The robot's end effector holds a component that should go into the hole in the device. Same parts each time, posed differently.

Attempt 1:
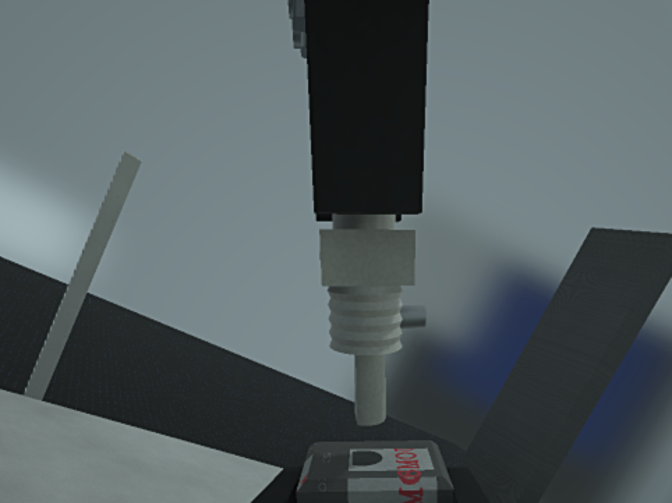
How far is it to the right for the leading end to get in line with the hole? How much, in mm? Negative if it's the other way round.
-1.0
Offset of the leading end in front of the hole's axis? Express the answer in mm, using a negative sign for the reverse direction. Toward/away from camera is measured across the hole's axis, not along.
-0.9
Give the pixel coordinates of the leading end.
[366, 419]
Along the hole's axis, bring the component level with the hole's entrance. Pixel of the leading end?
[367, 456]
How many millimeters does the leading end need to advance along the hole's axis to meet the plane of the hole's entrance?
8.9 mm

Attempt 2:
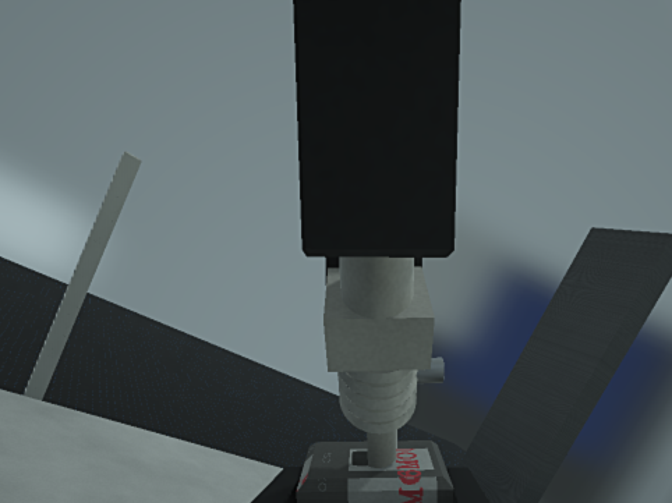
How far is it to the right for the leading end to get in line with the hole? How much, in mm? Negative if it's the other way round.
-3.4
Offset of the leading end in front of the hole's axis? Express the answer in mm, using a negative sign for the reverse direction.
2.4
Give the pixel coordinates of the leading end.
[378, 455]
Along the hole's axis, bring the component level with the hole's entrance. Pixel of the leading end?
[378, 461]
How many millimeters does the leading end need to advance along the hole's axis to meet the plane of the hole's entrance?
1.6 mm
